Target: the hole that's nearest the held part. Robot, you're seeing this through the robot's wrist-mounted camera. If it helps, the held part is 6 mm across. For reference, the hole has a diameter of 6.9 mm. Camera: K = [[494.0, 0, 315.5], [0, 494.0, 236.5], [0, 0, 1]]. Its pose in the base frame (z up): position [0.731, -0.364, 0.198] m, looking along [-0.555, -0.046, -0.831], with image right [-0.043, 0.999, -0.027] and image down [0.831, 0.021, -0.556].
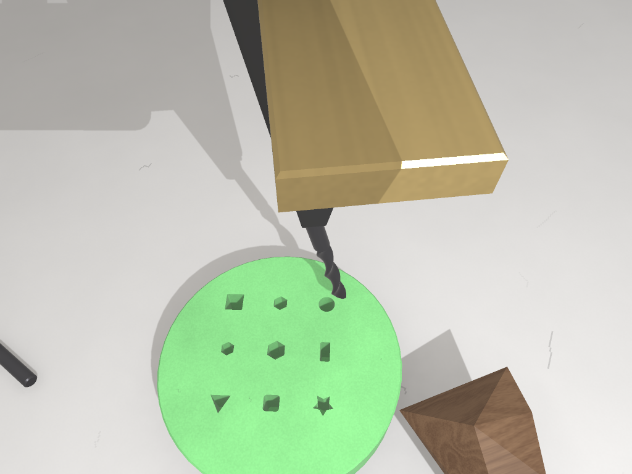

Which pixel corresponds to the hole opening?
(326, 304)

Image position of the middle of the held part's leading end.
(339, 295)

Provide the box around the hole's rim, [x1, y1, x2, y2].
[318, 297, 334, 311]

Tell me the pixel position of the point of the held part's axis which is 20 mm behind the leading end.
(331, 271)

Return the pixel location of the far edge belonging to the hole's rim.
(326, 297)

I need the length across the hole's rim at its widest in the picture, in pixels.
16 px

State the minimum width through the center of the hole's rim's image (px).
15 px

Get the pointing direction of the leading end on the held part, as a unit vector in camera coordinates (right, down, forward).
[0.20, 0.55, 0.81]

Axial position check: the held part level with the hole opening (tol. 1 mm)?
No

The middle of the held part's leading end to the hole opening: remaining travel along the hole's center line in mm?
8 mm

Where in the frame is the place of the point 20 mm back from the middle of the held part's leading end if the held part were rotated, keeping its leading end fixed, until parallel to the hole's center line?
(340, 271)

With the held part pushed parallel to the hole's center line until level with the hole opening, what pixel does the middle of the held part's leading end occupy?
(339, 303)

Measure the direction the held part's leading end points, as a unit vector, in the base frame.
[0.00, 0.18, -0.98]

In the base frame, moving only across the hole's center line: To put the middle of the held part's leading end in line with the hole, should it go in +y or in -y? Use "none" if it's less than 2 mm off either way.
-y

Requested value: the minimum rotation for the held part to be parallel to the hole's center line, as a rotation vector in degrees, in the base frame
[-10, 0, 0]

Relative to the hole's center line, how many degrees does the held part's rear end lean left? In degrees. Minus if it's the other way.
10

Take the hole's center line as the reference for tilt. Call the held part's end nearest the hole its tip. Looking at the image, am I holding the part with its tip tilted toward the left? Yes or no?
No

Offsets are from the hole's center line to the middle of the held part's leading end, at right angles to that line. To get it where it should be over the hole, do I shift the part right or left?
left

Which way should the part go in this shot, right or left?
It should go left.

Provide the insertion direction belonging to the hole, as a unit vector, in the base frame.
[0.00, 0.00, -1.00]

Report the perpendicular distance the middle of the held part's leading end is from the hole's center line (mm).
5 mm
